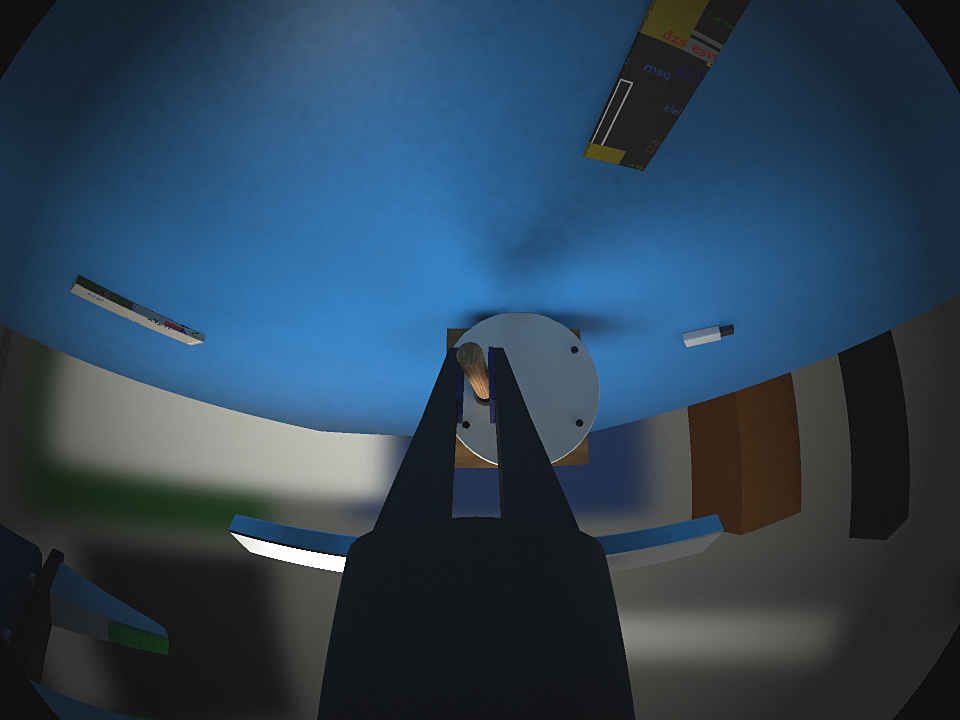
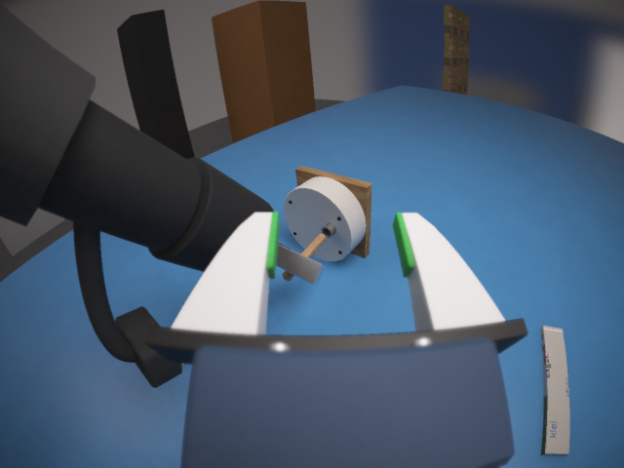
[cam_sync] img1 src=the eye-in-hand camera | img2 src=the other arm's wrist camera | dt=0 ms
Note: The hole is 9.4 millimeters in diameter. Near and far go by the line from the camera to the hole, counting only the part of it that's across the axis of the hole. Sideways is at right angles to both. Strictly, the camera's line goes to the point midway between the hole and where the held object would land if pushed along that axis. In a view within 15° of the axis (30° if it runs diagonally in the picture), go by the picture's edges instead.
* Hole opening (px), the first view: (485, 393)
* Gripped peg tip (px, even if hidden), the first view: (484, 390)
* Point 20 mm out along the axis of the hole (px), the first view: (486, 386)
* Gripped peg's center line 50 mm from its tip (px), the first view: (474, 364)
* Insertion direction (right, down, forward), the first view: [0.00, 0.28, 0.96]
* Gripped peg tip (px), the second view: (322, 236)
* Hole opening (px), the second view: (326, 232)
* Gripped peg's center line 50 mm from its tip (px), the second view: (294, 267)
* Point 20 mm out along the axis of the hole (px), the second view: (314, 243)
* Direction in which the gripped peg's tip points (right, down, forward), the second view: [0.52, -0.55, 0.65]
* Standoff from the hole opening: 7.3 mm
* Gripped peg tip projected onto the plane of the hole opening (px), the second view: (327, 233)
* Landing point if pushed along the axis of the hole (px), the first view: (484, 393)
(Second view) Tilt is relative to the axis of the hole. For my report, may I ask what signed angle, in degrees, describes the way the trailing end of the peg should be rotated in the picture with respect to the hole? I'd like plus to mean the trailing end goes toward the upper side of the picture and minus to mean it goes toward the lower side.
+5°
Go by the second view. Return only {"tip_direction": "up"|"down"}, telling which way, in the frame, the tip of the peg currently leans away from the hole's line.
{"tip_direction": "up"}
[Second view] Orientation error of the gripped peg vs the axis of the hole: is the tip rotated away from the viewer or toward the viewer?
Away
